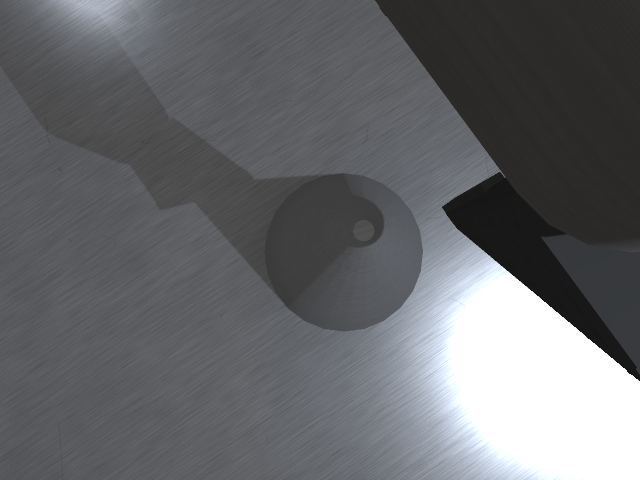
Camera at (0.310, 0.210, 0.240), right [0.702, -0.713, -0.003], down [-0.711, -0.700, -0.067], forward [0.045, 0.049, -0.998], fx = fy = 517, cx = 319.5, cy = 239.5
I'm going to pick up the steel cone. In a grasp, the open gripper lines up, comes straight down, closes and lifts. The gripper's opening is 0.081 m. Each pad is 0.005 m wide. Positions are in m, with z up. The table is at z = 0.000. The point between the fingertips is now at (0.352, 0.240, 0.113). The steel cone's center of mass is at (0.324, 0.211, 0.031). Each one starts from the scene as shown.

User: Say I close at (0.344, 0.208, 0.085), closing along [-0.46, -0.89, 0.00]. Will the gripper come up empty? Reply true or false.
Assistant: true

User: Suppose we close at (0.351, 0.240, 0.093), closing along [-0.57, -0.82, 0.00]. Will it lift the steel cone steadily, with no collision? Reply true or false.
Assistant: false
